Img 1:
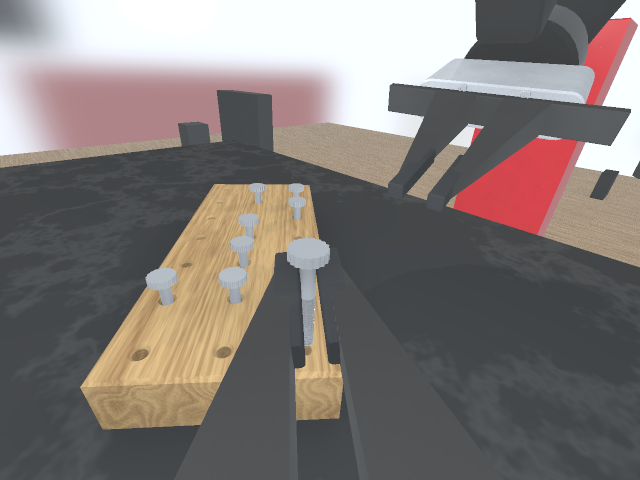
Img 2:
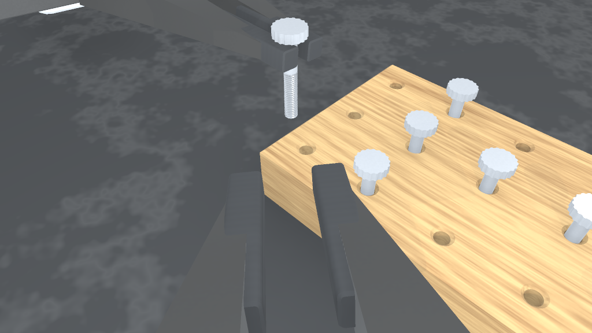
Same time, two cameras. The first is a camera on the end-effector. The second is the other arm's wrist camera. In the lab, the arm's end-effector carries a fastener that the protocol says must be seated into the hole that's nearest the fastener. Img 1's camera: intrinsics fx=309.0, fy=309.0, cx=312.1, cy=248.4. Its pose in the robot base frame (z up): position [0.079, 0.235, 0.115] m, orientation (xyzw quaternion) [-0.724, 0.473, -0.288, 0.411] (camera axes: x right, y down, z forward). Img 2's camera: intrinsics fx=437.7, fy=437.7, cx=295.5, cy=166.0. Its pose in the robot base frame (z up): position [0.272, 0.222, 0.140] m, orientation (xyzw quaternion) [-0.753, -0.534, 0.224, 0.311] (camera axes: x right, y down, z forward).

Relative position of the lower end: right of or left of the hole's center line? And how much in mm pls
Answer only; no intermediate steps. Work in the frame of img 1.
0.5 mm right
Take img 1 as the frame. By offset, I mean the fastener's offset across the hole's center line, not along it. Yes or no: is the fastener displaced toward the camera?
Yes
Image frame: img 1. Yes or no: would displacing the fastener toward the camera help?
No
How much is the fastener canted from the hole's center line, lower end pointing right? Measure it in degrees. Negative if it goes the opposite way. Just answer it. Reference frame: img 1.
0
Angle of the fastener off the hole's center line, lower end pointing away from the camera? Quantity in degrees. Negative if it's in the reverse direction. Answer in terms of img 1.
0
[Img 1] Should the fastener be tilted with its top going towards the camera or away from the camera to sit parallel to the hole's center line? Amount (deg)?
0 deg
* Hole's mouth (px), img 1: (304, 347)
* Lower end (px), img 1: (306, 341)
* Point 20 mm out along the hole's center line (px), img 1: (305, 306)
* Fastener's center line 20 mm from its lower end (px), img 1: (307, 293)
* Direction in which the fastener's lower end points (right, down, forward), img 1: [-0.03, 0.87, 0.50]
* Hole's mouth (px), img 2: (306, 148)
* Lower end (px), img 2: (291, 114)
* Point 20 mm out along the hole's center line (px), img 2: (306, 106)
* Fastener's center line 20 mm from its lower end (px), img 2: (290, 69)
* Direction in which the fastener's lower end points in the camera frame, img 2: [0.01, 0.71, 0.71]
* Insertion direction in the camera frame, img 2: [0.01, 0.71, 0.71]
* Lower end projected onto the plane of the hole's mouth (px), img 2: (291, 138)
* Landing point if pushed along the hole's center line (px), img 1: (305, 365)
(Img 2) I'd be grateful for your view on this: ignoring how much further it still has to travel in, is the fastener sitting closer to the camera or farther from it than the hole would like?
farther
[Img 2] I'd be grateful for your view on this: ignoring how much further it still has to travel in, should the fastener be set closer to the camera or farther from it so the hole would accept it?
closer
